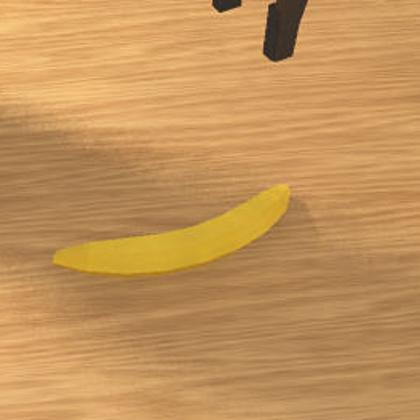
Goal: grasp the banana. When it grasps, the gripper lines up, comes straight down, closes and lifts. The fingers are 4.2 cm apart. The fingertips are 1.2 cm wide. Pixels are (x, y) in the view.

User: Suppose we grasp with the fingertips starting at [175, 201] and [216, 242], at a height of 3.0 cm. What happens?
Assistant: The fingers miss it, and close on air.
